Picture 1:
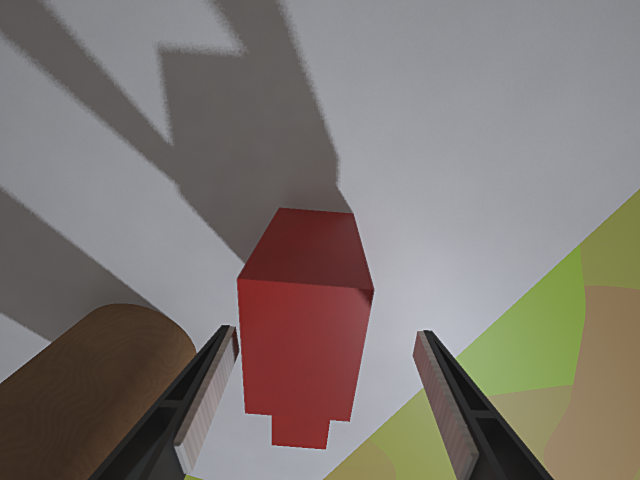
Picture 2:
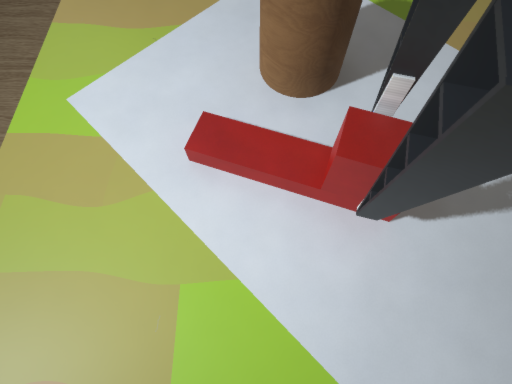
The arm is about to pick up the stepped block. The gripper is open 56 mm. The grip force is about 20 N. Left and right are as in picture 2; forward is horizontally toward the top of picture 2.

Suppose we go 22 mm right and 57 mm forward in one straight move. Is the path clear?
No
